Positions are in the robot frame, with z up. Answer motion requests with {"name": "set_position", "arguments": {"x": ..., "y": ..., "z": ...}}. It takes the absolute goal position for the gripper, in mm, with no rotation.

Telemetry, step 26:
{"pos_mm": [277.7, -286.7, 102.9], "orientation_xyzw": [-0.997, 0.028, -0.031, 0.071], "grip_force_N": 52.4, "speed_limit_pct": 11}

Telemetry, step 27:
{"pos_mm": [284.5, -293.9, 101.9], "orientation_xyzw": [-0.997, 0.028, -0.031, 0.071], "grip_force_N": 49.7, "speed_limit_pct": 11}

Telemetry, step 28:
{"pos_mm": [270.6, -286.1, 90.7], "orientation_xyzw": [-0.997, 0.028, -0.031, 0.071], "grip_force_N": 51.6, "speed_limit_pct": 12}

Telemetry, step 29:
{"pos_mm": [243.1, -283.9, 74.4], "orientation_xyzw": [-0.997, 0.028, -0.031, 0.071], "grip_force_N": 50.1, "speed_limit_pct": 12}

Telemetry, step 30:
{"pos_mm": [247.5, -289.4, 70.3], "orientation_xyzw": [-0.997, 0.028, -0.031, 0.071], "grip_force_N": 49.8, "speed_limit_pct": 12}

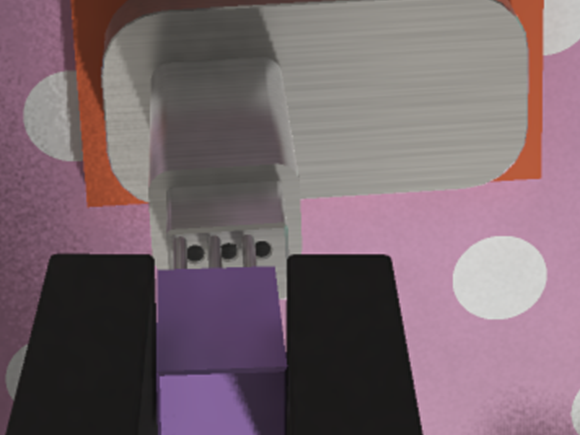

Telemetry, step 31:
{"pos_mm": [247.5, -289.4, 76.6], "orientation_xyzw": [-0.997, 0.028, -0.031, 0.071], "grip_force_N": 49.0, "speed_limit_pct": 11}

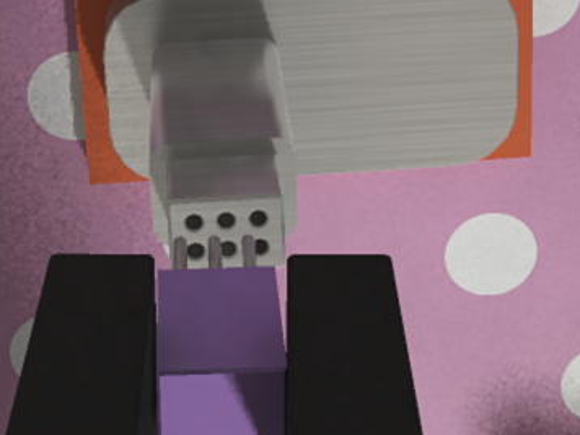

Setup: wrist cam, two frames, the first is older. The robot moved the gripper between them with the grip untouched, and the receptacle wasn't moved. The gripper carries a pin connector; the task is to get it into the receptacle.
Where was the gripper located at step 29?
[243.1, -283.9, 74.4]
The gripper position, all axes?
[247.5, -289.4, 76.6]
